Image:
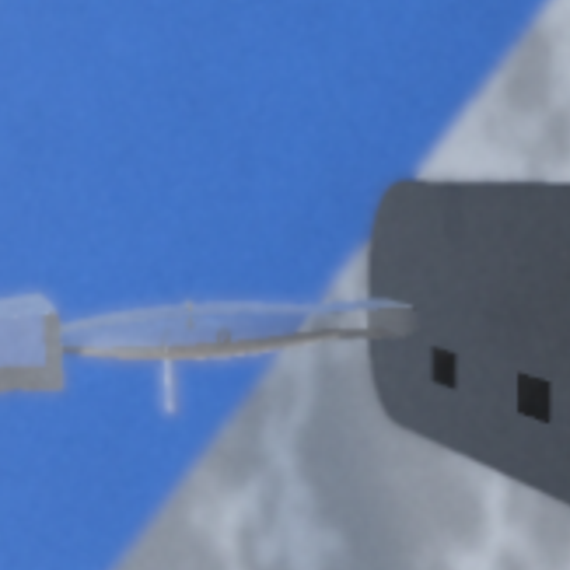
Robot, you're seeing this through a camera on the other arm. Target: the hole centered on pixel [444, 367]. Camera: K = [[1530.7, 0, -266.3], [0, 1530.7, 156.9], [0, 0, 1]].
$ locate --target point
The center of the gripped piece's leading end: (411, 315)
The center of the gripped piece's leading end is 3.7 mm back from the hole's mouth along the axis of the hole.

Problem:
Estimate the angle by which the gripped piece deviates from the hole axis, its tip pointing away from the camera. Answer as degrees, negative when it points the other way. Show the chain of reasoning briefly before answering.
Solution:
Tip at (411, 315)
20 mm back along its center line: (135, 334)
If it were straight, that would be at (134, 310)
The difference has a component of 0.5 px away from the camera
At about 2.68 px/mm, that's 0.5 / 2.68 = 0.2 mm
Its back end leans asin(0.2 / 20) = 1° that way, so its tip points towards the camera
Answer: -1
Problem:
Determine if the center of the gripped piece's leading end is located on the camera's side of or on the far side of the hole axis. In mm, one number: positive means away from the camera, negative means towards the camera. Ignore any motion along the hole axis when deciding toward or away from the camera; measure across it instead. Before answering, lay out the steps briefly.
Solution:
Tip at (411, 315), hole at (444, 367)
Gap along the axis ≈ 3.7 mm
Pushed straight in, it lands at (463, 316)
Its miss has a component of 20.8 px towards the camera
Scale that way ≈ 5.47 px/mm
Offset = 20.8 / 5.47 = 3.8 mm
Answer: -3.8
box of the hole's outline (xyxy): [432, 346, 457, 390]
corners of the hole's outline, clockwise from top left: (432, 346), (457, 353), (456, 390), (432, 381)
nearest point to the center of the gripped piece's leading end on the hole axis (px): (393, 366)
